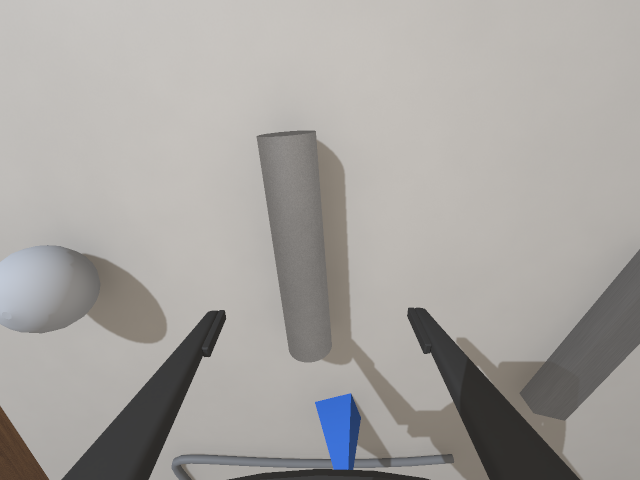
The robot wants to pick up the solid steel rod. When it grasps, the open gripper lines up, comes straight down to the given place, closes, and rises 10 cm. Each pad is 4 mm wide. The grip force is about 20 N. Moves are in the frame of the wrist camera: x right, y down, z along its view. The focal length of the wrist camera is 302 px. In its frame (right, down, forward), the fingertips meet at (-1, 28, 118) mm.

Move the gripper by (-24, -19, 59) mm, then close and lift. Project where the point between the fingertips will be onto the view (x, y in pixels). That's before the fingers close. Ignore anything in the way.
(277, 255)

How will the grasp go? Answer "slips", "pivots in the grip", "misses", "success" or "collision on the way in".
success

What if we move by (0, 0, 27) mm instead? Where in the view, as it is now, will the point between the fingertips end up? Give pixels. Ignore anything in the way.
(317, 299)

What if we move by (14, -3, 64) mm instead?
(340, 282)

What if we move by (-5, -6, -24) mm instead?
(300, 312)

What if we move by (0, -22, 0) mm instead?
(316, 256)
